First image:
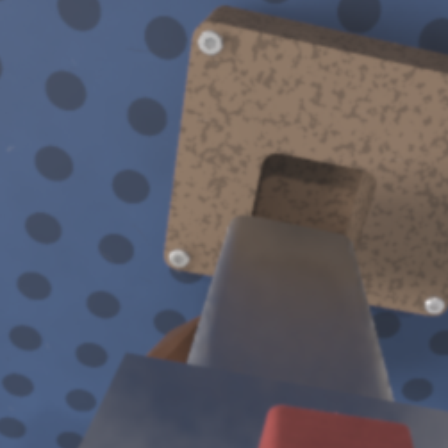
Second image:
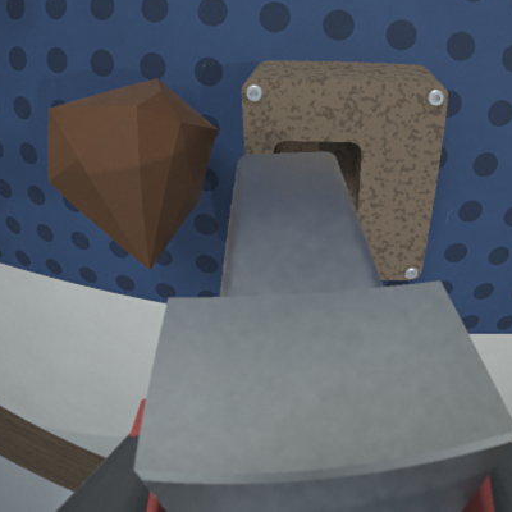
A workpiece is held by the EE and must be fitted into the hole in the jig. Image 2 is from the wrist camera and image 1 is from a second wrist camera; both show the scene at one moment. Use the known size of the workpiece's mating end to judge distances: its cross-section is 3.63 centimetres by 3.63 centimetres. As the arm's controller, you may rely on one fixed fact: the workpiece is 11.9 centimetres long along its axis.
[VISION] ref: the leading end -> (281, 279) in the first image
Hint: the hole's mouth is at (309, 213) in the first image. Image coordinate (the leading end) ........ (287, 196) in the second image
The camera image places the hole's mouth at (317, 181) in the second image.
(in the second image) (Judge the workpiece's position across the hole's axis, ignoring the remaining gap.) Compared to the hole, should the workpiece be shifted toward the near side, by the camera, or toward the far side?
Toward the far side, 5.6 mm.

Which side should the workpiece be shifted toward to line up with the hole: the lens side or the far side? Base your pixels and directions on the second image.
the far side

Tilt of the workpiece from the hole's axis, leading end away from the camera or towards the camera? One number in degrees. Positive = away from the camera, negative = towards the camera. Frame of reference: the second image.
2

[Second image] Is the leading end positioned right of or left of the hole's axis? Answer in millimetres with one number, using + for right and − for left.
-11.0
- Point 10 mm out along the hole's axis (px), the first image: (310, 228)
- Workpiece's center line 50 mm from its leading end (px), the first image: (277, 385)
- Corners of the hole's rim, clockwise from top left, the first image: (264, 150), (380, 173), (350, 270), (243, 251)
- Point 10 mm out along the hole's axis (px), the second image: (316, 192)
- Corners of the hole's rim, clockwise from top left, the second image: (273, 140), (362, 142), (357, 217), (276, 216)
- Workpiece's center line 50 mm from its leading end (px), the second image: (297, 281)
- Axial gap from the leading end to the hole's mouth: 25.4 mm
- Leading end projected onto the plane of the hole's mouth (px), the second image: (293, 166)
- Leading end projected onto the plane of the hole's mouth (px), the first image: (283, 236)
